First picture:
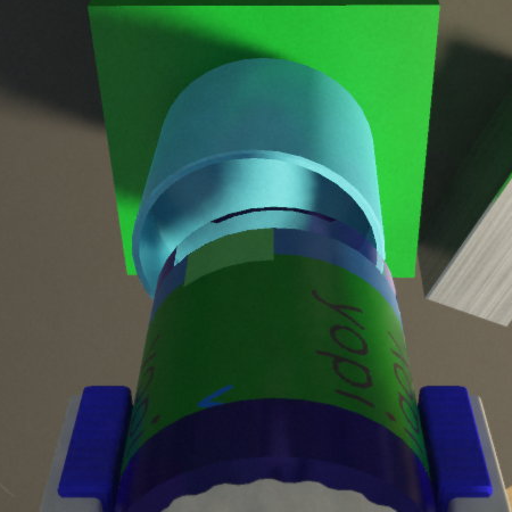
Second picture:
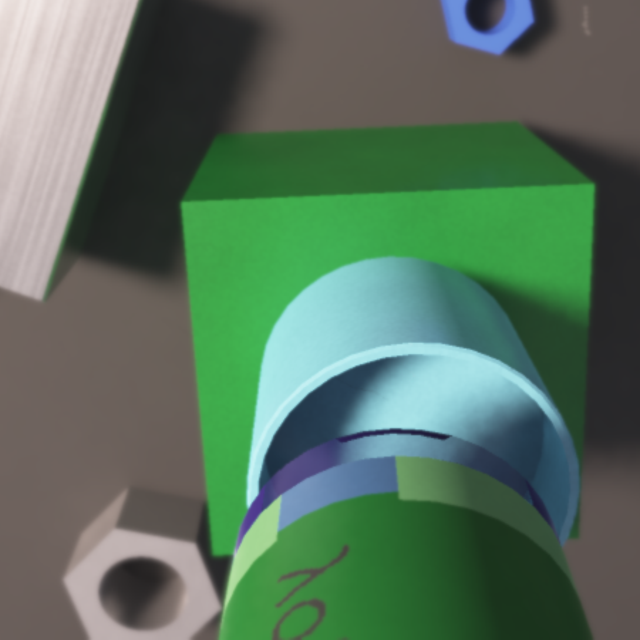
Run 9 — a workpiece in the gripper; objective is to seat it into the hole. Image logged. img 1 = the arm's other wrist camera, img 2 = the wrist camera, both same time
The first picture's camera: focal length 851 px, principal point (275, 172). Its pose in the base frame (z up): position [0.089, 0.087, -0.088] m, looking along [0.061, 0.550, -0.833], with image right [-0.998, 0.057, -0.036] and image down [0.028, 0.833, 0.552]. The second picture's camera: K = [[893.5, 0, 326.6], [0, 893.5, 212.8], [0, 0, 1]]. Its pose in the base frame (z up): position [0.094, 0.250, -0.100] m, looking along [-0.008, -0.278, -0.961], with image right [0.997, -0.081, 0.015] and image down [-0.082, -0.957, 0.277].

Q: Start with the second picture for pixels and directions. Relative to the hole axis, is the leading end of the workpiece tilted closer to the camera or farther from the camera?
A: Closer
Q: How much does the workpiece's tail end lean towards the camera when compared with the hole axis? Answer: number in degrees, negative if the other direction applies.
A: -2
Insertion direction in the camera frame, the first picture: [0.04, -0.55, 0.83]
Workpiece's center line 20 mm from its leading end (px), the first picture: (275, 389)
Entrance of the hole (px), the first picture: (257, 258)
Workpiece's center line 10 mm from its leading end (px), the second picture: (400, 620)
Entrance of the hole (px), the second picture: (414, 497)
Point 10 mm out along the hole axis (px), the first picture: (254, 297)
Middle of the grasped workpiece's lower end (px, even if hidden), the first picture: (275, 298)
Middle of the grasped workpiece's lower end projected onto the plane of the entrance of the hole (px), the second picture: (388, 504)
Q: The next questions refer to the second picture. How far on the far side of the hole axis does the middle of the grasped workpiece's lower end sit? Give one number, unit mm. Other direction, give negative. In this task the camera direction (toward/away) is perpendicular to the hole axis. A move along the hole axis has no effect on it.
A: 0
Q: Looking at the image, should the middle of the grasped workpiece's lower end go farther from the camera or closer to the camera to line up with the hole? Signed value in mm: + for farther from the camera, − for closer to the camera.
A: 0
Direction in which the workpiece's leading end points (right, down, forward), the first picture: [0.00, -0.52, 0.85]
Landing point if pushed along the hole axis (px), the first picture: (277, 254)
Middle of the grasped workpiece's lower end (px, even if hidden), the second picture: (395, 558)
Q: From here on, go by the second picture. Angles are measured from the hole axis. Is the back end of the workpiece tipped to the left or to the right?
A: left
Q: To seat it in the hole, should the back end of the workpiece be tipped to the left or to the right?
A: right
